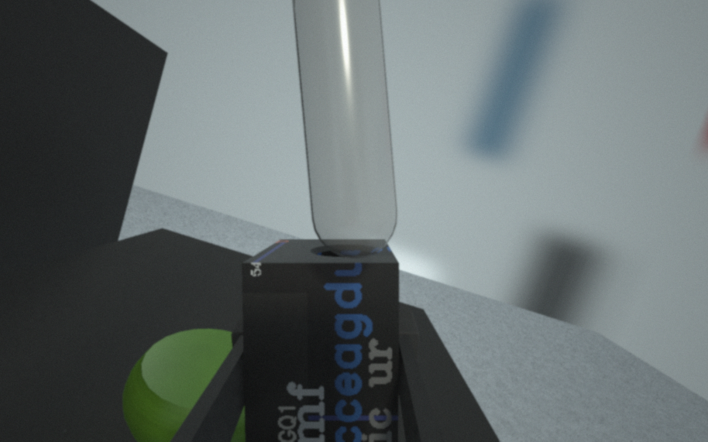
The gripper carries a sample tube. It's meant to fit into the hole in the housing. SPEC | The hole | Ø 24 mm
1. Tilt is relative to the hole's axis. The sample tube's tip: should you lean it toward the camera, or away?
away
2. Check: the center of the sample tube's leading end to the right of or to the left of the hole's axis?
Right
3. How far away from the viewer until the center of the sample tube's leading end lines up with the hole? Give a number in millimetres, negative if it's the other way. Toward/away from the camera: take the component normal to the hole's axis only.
48.5
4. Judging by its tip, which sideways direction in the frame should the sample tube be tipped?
Left
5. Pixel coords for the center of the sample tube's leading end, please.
(358, 256)
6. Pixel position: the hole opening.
(345, 250)
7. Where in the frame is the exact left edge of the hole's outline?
(315, 250)
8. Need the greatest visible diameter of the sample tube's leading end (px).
17 px
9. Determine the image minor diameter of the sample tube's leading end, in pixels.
3 px
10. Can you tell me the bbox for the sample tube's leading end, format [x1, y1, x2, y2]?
[349, 255, 366, 258]
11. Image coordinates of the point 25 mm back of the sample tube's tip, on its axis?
(349, 155)
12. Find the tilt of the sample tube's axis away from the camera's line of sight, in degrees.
80°
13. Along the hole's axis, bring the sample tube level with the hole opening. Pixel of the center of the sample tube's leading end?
(358, 285)
